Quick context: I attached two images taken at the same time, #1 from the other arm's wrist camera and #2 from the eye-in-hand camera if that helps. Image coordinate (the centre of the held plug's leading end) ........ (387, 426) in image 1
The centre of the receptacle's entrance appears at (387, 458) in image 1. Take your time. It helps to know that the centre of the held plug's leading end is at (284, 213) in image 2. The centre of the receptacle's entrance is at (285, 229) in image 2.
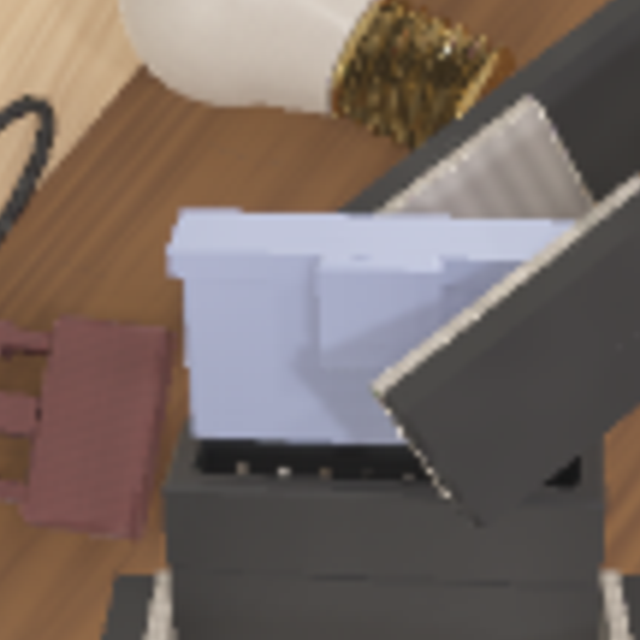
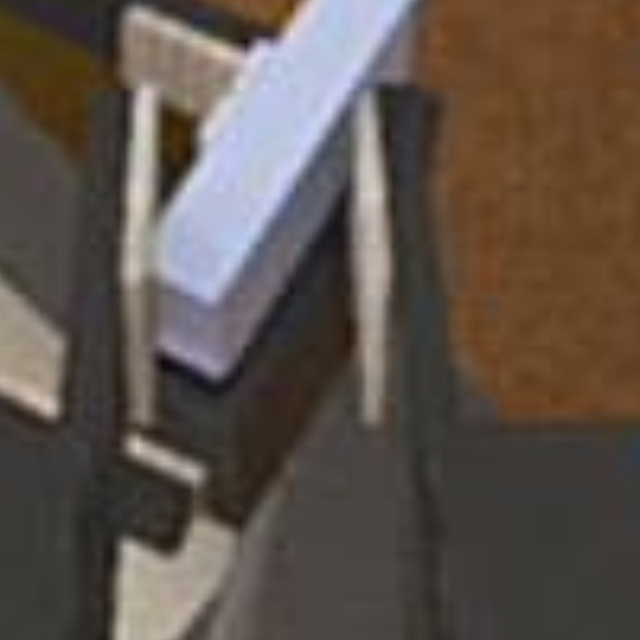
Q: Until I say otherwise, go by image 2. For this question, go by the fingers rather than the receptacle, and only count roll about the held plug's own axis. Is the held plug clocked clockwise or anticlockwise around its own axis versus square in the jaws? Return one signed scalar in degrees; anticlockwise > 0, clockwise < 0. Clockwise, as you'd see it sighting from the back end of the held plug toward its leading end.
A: -30
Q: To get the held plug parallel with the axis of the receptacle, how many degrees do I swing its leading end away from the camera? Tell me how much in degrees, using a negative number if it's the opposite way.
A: 0
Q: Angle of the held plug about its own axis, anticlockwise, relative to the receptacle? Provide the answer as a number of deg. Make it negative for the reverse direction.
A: 0
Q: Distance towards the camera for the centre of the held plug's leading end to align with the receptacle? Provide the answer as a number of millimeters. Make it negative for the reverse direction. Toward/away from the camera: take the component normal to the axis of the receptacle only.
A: 0
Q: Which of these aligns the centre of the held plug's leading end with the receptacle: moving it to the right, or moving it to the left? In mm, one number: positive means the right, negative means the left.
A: 0
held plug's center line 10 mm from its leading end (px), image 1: (385, 301)
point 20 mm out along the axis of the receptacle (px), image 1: (385, 205)
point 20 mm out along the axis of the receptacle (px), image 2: (284, 94)
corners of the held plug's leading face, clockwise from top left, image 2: (342, 54), (407, 86), (222, 382), (153, 346)
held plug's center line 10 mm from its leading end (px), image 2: (285, 147)
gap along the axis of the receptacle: 3 mm
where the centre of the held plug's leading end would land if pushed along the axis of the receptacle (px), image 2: (285, 229)
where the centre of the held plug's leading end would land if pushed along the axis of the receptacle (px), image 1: (387, 458)
